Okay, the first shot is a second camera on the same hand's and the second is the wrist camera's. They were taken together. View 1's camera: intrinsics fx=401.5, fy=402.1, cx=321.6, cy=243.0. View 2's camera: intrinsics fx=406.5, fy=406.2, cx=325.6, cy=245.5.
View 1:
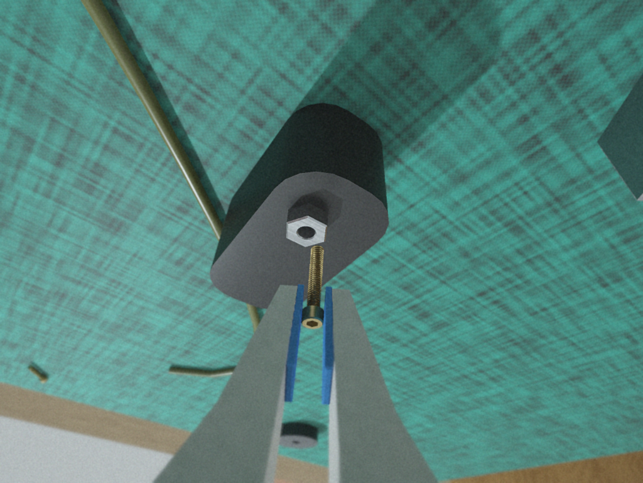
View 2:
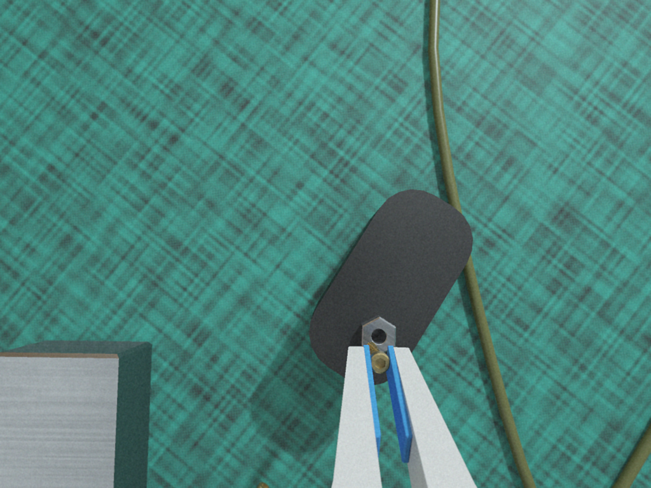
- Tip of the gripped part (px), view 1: [317, 249]
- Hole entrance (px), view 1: [306, 233]
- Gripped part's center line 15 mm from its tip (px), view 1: [313, 303]
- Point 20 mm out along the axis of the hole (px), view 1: [299, 300]
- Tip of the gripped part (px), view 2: [371, 347]
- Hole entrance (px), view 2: [379, 336]
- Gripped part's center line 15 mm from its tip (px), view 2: [377, 358]
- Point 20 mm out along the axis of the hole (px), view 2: [389, 349]
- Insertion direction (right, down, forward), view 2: [0.00, 0.06, 1.00]
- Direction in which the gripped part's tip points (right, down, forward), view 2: [0.00, 0.06, 1.00]
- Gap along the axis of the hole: 7 mm
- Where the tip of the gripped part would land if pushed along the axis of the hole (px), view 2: [368, 342]
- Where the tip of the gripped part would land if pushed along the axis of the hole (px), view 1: [318, 228]
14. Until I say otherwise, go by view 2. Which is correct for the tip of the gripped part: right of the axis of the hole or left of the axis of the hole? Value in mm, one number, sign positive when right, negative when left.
-3
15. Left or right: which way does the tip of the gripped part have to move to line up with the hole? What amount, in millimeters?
Right, 3 mm
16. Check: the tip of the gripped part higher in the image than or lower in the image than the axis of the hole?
Lower
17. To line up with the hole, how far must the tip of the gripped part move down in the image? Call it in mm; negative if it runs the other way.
-2
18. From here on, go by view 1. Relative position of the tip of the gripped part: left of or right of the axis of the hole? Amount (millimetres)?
Right, 3 mm
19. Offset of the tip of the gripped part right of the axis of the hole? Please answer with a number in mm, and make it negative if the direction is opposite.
+3
